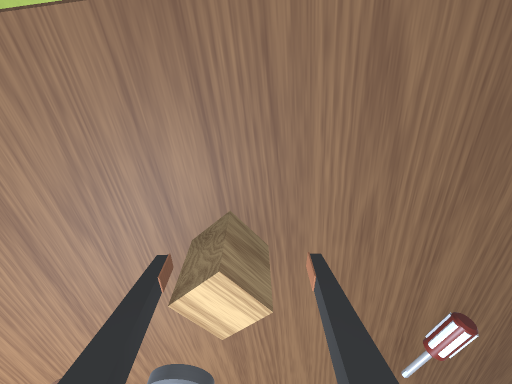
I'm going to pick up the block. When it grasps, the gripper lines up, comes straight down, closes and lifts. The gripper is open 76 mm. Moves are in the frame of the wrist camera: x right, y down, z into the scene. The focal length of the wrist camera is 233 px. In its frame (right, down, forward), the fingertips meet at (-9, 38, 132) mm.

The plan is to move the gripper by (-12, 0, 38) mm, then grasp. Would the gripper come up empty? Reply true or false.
true

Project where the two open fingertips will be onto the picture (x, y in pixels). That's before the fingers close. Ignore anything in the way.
(174, 245) and (278, 244)

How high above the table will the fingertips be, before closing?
33 mm

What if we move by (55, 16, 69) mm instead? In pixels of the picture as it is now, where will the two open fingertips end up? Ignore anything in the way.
(264, 255) and (353, 254)

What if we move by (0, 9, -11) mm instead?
(164, 283) and (311, 282)
